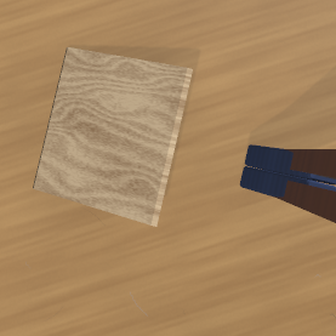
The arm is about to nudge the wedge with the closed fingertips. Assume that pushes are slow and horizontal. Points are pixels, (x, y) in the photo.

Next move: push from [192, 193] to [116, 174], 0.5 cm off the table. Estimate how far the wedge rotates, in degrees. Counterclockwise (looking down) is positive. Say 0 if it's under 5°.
-22
